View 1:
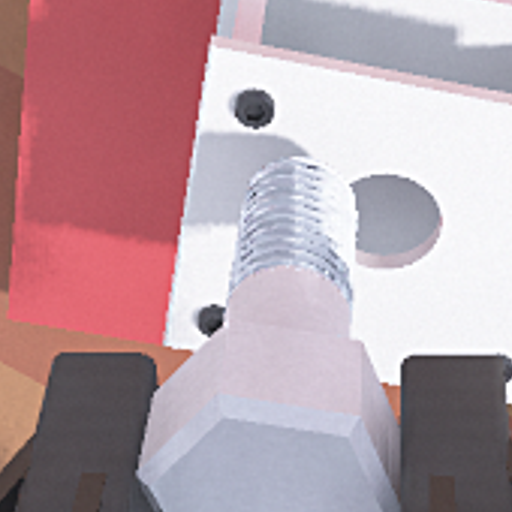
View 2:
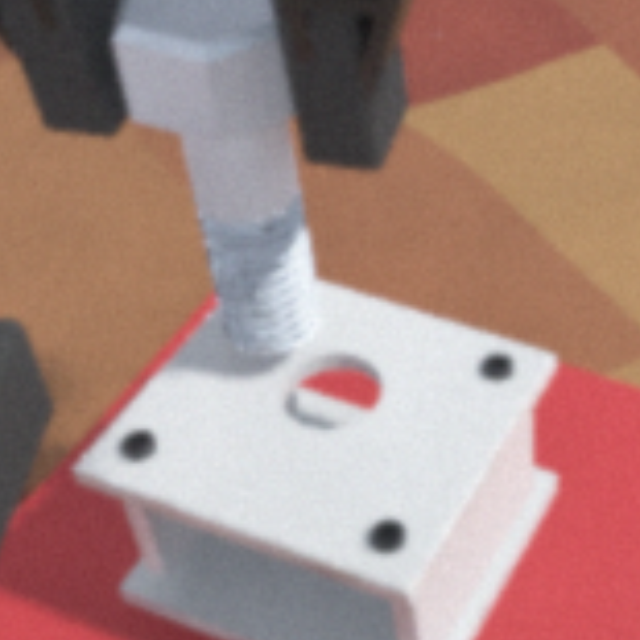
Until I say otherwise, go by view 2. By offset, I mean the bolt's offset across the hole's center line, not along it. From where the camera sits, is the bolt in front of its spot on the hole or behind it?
behind
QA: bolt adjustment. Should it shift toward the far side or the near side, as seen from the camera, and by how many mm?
Near side, 9 mm
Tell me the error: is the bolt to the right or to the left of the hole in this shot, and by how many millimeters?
To the left, 5 millimeters
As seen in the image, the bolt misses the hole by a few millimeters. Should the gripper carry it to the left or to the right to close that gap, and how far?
To the right, 5 mm
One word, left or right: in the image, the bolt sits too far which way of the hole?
left
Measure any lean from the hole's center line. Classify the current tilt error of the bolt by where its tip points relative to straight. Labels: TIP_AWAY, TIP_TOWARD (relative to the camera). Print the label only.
TIP_TOWARD
